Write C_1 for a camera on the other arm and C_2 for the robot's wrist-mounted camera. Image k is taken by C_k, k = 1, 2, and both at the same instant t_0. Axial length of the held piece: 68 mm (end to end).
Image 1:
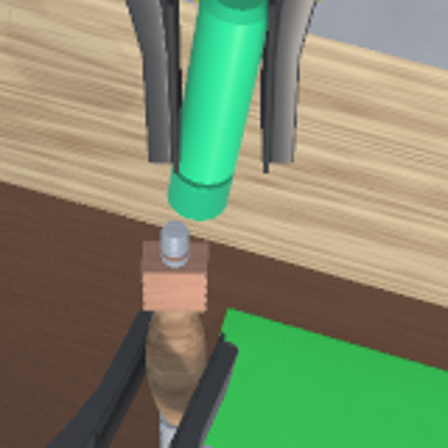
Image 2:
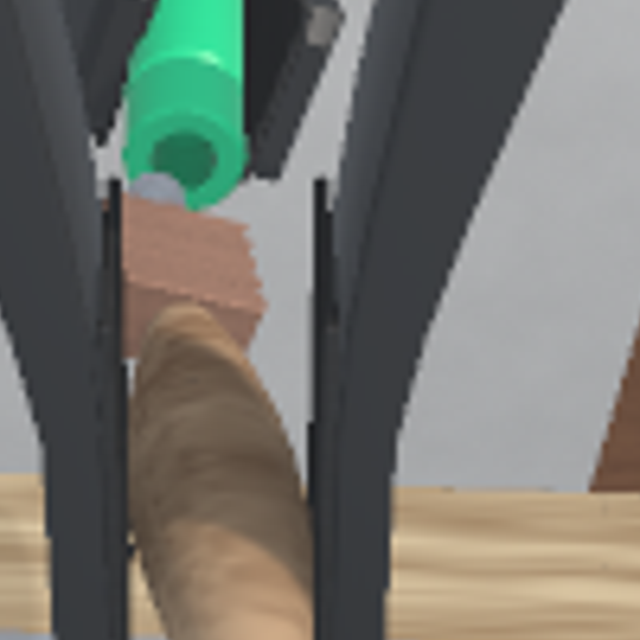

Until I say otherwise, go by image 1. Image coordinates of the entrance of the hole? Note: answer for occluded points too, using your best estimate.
(197,198)
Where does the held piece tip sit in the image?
(174,229)
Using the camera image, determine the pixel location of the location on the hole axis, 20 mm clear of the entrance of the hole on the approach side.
(180,282)
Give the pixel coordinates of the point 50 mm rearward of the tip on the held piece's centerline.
(176,415)
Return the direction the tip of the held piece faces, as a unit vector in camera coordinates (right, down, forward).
[0.02, -0.69, -0.73]
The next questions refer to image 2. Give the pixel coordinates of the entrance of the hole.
(183,162)
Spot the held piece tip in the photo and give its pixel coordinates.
(153,194)
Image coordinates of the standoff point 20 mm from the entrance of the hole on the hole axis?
(181,330)
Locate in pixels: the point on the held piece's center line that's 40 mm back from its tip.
(234,588)
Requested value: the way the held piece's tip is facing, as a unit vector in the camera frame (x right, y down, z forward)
[-0.14, -0.66, 0.74]
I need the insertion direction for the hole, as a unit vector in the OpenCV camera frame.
[-0.01, -0.66, 0.75]
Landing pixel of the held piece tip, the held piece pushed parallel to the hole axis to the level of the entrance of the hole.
(155,143)
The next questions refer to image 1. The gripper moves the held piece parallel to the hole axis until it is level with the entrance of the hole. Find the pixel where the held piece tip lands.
(180,200)
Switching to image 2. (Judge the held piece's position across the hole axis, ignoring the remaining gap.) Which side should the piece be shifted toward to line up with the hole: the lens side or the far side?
the far side
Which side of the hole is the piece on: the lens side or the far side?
the lens side
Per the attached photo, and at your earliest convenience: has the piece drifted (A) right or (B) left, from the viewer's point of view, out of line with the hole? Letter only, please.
B
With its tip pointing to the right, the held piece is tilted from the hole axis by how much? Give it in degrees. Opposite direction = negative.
-7
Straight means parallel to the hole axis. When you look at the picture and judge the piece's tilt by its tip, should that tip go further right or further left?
The tip should go further right.
